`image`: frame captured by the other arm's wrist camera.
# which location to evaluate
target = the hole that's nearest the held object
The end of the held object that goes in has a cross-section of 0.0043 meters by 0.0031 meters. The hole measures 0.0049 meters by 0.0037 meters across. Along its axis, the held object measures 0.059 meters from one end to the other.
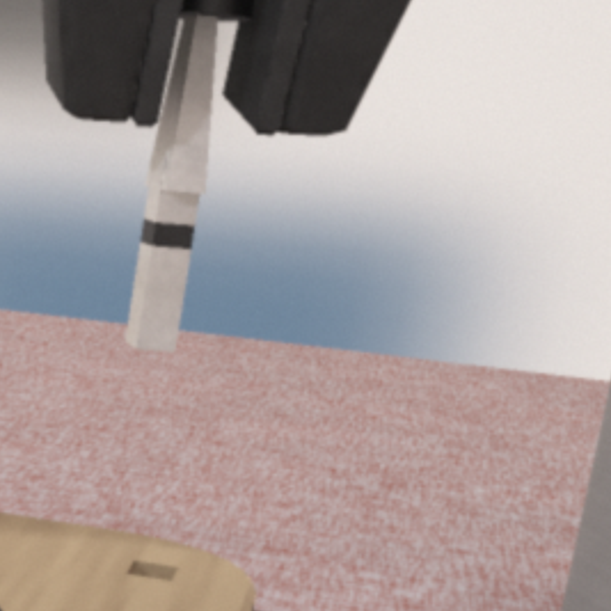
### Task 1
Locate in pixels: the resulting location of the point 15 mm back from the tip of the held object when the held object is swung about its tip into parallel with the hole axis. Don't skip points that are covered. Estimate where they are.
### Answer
[177, 159]
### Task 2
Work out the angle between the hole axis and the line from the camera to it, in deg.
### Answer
75.6
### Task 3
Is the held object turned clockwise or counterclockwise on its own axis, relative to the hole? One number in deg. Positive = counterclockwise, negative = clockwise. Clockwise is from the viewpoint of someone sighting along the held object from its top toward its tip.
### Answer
18.7
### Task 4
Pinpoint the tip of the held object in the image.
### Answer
[149, 347]
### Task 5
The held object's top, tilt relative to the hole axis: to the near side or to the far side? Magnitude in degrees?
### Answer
1.0 deg to the far side
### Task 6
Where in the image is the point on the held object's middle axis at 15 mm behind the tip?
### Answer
[178, 159]
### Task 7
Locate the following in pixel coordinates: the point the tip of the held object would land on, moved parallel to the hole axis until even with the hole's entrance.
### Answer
[117, 567]
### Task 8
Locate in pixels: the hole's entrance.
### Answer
[152, 570]
